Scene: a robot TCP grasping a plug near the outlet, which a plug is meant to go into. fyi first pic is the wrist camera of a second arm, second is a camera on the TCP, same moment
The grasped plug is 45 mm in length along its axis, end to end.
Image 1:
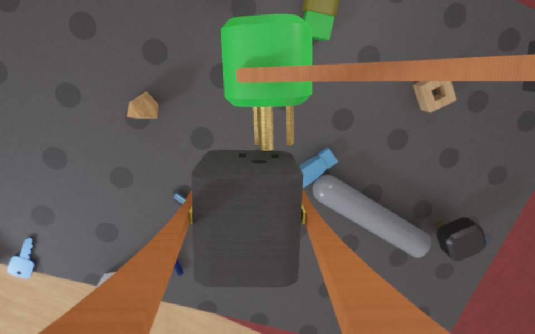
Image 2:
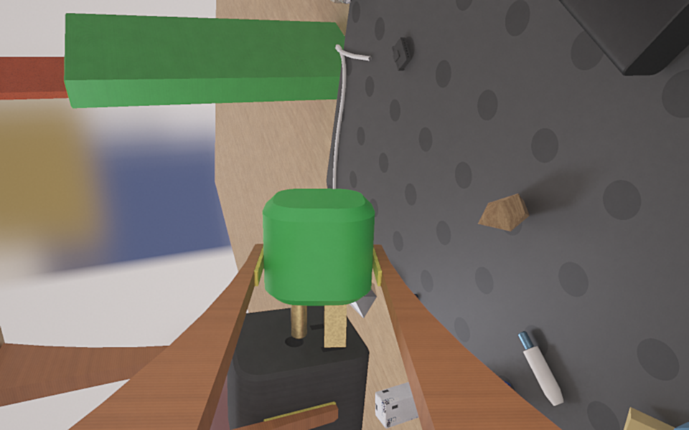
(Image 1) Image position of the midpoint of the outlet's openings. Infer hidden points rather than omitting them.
(258, 158)
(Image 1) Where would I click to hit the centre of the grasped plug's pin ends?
(271, 147)
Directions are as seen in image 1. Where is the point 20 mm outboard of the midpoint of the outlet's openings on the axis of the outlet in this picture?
(259, 104)
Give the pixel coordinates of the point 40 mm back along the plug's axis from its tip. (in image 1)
(268, 34)
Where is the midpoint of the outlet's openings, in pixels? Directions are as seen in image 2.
(312, 338)
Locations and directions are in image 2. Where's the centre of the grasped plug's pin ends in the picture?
(317, 335)
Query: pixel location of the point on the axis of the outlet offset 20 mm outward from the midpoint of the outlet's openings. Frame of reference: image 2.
(314, 283)
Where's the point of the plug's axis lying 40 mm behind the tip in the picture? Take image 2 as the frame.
(319, 212)
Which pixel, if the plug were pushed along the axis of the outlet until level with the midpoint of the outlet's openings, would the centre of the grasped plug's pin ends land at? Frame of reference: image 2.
(317, 346)
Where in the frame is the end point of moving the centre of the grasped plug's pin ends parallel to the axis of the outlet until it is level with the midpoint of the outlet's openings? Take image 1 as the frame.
(270, 158)
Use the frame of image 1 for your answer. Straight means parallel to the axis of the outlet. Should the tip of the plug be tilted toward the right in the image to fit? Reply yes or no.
no
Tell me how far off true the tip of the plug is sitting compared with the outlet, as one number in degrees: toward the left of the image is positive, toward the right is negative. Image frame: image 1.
-3°
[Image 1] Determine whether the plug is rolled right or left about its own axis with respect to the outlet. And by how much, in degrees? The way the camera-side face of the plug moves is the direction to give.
Left, 17°
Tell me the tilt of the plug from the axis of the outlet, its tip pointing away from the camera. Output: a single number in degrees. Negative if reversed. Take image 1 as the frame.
1
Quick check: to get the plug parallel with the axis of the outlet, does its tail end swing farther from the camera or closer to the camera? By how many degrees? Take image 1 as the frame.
Farther, 1°
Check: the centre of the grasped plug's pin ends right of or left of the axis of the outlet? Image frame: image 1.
Right
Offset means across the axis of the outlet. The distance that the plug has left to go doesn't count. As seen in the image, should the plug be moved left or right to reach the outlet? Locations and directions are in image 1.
Left
